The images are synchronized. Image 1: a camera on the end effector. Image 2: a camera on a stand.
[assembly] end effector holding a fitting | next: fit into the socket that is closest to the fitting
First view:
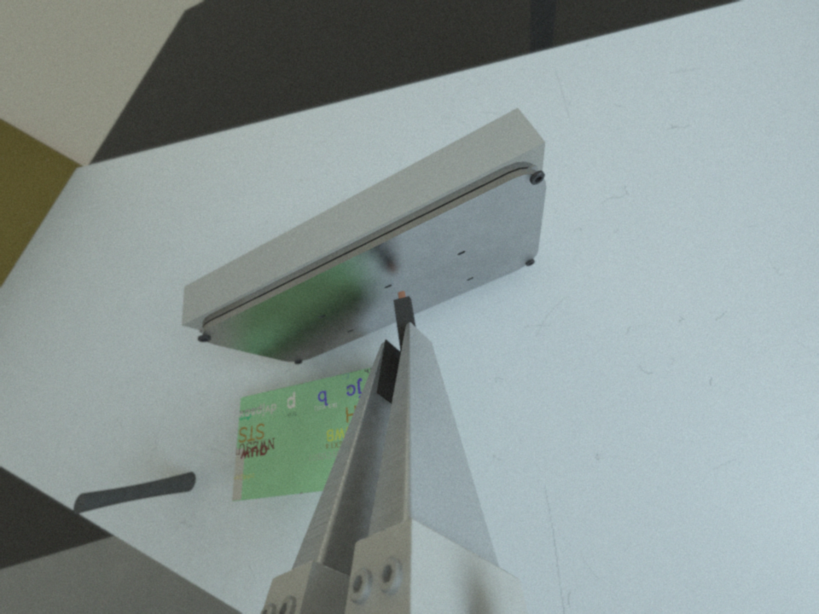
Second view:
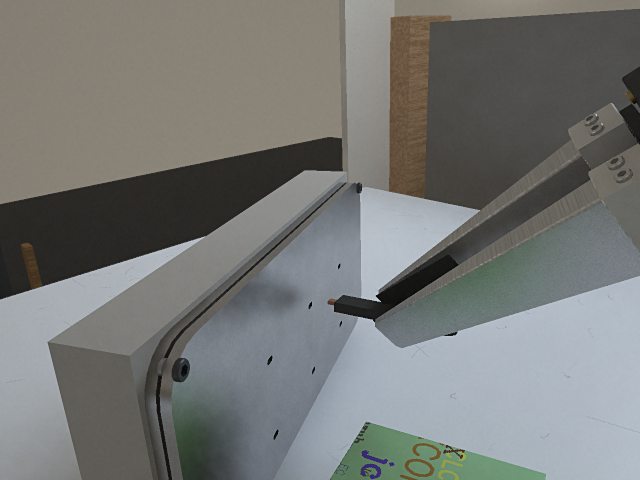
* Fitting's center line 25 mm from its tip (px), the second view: (379, 311)
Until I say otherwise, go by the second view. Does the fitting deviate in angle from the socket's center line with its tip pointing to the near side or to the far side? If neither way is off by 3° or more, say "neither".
Far side
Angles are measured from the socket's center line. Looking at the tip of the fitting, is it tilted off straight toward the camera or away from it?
Away
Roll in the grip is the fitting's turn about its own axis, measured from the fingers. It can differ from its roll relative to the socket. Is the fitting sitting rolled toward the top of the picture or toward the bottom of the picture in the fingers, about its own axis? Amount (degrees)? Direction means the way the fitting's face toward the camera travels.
Can't tell exactly from this view: probably between 39° up and 5° up. A closer look or another angle would help.
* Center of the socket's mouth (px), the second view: (310, 305)
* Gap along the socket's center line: 0.0072 m
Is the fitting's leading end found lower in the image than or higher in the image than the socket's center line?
Higher
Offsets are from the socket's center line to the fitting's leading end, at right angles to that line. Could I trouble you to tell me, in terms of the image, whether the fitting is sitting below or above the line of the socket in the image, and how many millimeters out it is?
Above, 3.0 mm
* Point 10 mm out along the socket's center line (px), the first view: (392, 300)
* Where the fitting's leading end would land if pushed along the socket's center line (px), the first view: (398, 282)
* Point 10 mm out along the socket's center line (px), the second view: (330, 308)
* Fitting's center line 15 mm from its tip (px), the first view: (404, 315)
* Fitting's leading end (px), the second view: (329, 301)
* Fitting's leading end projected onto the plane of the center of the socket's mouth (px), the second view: (314, 299)
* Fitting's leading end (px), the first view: (401, 292)
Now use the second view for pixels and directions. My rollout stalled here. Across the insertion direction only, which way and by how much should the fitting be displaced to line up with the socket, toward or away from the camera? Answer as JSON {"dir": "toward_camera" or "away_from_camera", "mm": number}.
{"dir": "toward_camera", "mm": 5.9}
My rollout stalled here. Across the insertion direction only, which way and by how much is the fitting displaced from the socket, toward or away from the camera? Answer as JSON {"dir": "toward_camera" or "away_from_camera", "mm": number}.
{"dir": "away_from_camera", "mm": 5.9}
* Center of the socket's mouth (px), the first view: (388, 286)
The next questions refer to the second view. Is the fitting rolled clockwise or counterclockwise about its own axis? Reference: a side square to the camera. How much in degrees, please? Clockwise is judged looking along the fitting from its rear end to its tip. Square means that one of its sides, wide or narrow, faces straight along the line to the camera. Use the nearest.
Can't tell exactly from this view: probably between 4° clockwise and 46° counterclockwise. A closer look or another angle would help.
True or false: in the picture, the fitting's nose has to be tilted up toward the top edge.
False
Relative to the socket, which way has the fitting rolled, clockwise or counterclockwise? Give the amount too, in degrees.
Unclear from this view: somewhere between 23° clockwise and 10° counterclockwise. I'd look again from closer, or from another side.
